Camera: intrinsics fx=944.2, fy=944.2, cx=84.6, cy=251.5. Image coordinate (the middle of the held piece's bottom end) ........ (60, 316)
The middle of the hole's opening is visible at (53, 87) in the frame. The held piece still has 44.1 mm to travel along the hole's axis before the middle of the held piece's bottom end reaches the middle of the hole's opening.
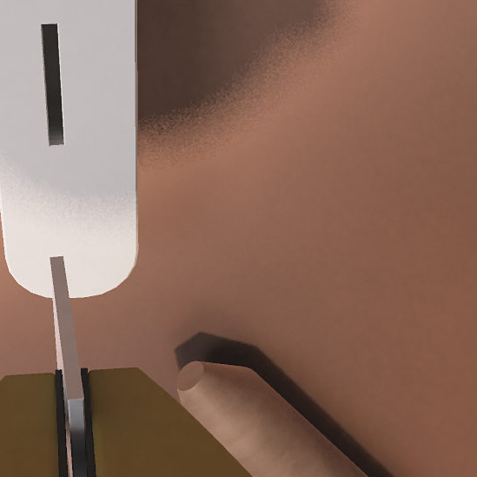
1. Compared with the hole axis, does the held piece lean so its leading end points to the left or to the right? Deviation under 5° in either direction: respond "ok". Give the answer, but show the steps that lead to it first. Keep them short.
Leading end at (60, 316)
30 mm back along its center line: (78, 453)
If it were straight, that would be at (67, 454)
The difference has a component of 11.3 px to the right
At about 7.36 px/mm, that's 11.3 / 7.36 = 1.5 mm
Its tail end leans asin(1.5 / 30) = 3° that way, so its leading end points to the left
=> ok
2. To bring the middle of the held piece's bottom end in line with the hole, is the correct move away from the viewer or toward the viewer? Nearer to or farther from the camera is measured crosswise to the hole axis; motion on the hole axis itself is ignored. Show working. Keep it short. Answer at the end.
Leading end at (60, 316), hole at (53, 87)
Gap along the axis ≈ 44.1 mm
Pushed straight in, it lands at (53, 178)
Its miss has a component of 90.9 px away from the viewer
Scale that way ≈ 4.59 px/mm
Offset = 90.9 / 4.59 = 19.8 mm
=> Toward
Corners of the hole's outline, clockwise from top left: (41, 24), (57, 24), (64, 145), (49, 145)
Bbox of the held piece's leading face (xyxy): [49, 255, 70, 372]
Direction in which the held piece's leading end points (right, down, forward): [-0.10, -0.57, 0.82]
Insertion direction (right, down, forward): [-0.05, -0.57, 0.82]
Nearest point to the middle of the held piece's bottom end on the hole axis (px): (60, 213)
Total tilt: 3°
